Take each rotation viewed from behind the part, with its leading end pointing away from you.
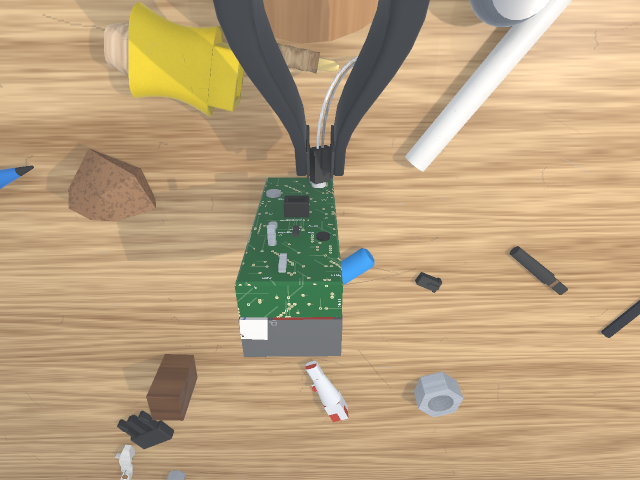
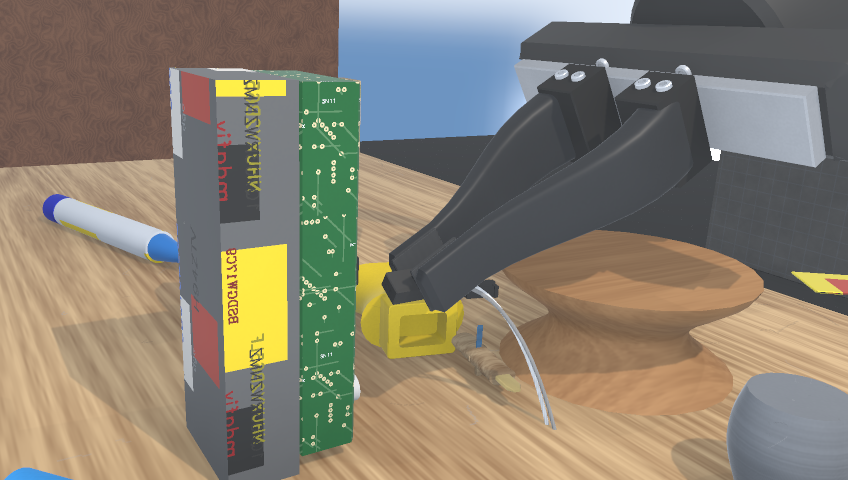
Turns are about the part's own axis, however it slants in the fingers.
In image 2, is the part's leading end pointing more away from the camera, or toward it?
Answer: toward
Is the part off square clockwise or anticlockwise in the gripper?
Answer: anticlockwise
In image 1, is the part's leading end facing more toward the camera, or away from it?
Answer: away
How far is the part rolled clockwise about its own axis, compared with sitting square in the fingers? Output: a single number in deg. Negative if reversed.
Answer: -30
